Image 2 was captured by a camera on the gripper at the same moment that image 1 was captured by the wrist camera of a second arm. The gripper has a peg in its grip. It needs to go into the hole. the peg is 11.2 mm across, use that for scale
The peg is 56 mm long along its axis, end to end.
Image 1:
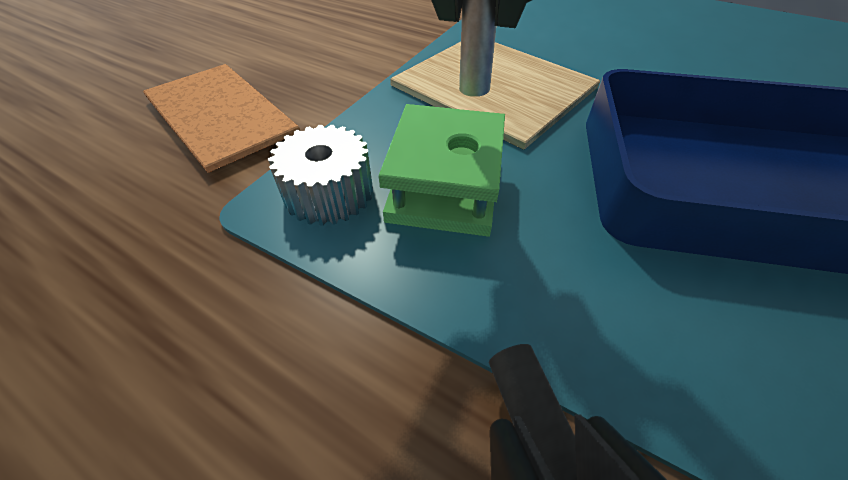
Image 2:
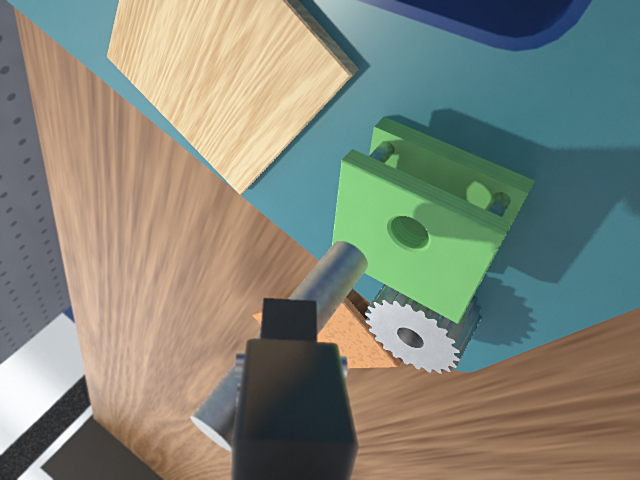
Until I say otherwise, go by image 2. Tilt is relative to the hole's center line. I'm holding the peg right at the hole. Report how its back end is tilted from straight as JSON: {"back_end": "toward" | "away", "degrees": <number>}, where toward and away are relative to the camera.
{"back_end": "away", "degrees": 2}
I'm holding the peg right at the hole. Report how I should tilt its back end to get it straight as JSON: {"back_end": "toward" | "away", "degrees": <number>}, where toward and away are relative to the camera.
{"back_end": "toward", "degrees": 2}
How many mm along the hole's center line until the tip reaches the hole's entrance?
17.9 mm
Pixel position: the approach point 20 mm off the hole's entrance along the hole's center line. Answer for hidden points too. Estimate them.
(374, 281)
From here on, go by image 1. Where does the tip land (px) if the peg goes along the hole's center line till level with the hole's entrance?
(470, 130)
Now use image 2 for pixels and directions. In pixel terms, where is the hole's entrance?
(408, 234)
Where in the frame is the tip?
(349, 256)
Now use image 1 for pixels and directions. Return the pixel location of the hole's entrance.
(463, 143)
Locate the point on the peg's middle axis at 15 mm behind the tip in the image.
(477, 46)
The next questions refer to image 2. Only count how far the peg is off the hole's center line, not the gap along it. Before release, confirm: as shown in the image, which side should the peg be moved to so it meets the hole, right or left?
Right
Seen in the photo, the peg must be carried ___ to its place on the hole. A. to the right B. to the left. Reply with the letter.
A
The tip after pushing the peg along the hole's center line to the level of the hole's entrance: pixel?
(381, 216)
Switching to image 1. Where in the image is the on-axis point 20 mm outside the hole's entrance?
(467, 95)
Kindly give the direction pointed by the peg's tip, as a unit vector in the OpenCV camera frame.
[0.03, 0.65, 0.76]
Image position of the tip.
(474, 88)
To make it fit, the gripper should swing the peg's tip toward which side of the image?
Left
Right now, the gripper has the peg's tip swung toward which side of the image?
Right
